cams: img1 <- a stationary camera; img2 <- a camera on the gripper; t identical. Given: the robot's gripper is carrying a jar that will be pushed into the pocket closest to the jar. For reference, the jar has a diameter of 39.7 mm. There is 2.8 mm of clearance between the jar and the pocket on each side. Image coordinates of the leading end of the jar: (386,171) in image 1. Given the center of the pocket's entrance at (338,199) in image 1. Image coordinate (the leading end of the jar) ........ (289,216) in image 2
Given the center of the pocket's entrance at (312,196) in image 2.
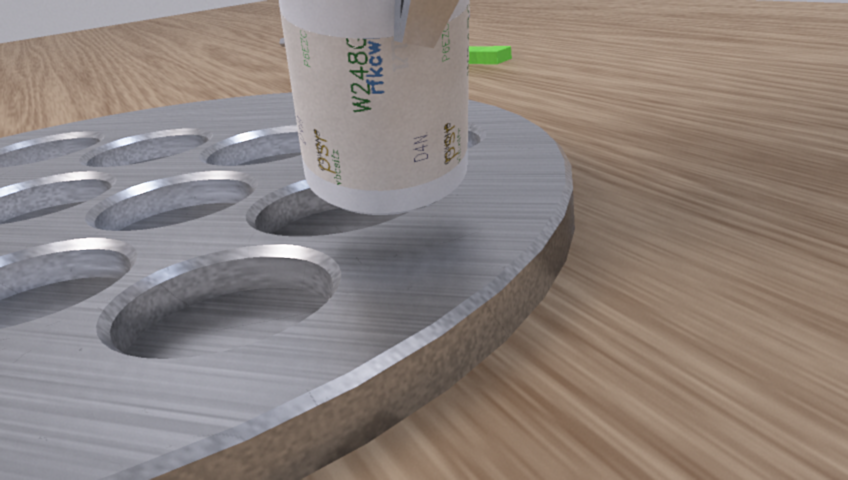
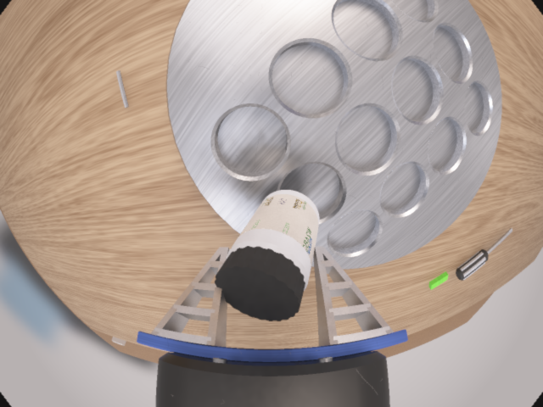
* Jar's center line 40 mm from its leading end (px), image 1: (375,14)
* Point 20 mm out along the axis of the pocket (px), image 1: (325,126)
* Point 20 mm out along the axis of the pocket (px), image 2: (318,211)
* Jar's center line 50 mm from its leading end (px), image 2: (266,271)
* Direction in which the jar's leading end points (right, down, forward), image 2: [0.28, -0.47, 0.84]
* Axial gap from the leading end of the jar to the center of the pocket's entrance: 9.7 mm
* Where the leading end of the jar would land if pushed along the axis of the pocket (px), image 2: (288,208)
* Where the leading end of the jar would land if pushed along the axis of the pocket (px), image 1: (392,208)
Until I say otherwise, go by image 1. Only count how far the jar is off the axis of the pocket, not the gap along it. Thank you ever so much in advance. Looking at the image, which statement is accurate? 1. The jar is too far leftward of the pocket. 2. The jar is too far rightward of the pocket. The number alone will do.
2
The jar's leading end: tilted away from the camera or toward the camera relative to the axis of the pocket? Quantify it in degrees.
Away, 16.2 deg
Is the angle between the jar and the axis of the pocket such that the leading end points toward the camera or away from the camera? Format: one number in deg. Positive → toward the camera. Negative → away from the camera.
-16.2
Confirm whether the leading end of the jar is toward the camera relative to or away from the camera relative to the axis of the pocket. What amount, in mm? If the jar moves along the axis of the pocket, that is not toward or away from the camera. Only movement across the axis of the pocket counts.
Toward, 13.3 mm
